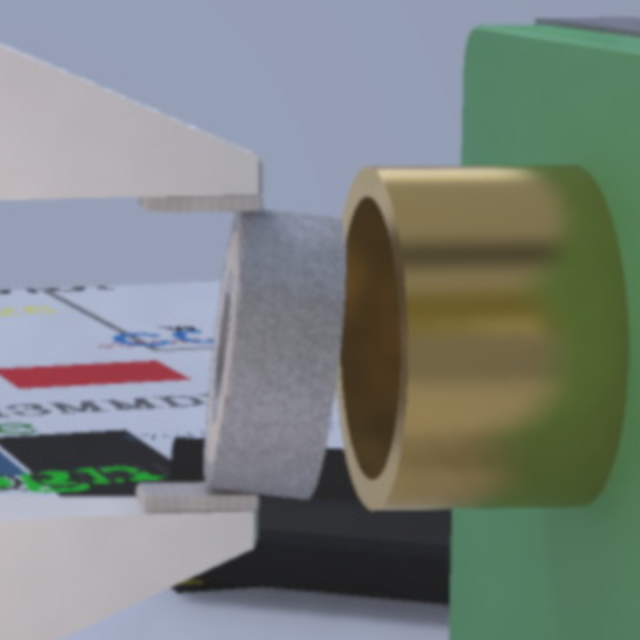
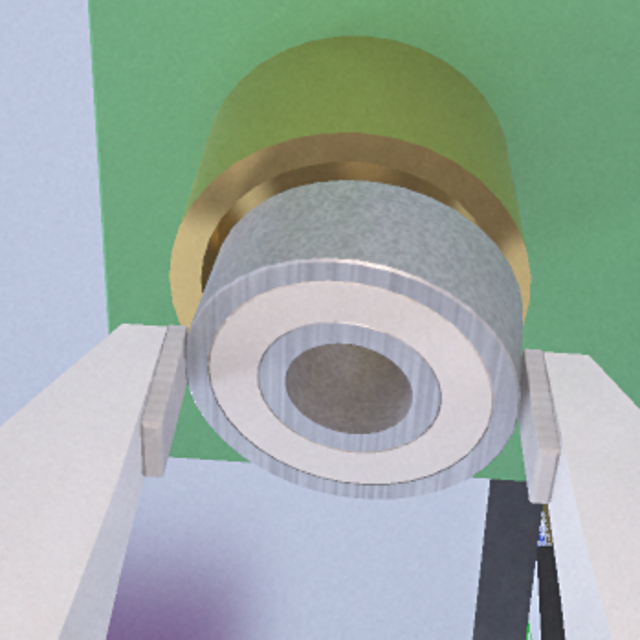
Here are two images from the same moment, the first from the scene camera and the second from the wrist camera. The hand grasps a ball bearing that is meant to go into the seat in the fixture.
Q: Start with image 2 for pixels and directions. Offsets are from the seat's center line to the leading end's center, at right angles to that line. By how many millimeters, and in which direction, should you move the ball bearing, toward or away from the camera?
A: 3.4 mm away from the camera

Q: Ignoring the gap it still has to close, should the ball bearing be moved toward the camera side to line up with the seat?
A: No

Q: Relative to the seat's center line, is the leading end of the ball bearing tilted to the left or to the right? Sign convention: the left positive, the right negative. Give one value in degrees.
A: -7

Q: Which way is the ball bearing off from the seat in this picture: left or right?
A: right

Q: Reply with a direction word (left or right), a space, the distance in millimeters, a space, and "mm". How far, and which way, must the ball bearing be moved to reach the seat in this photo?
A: left 2.4 mm

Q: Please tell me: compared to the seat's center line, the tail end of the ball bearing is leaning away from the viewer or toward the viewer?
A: Away

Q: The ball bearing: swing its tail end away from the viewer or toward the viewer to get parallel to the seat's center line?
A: Toward
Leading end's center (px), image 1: (322, 358)
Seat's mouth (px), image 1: (368, 338)
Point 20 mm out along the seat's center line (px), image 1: (235, 339)
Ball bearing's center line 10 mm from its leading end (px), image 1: (255, 350)
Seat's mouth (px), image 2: (349, 290)
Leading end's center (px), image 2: (365, 305)
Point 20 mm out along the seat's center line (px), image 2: (343, 388)
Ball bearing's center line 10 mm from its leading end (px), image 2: (354, 360)
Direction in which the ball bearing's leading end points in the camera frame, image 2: [0.15, -0.53, 0.83]
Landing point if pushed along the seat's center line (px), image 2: (367, 271)
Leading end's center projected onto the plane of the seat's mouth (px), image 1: (372, 357)
